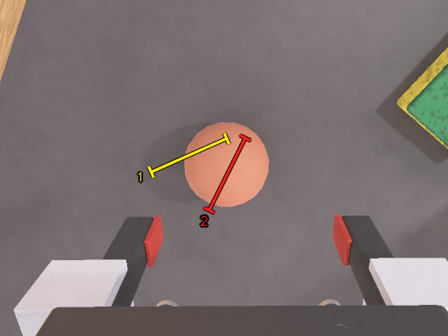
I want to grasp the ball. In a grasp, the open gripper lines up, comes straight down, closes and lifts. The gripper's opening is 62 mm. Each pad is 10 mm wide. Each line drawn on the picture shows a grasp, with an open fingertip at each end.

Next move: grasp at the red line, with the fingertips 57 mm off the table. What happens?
It slips out of the fingers as they lift.
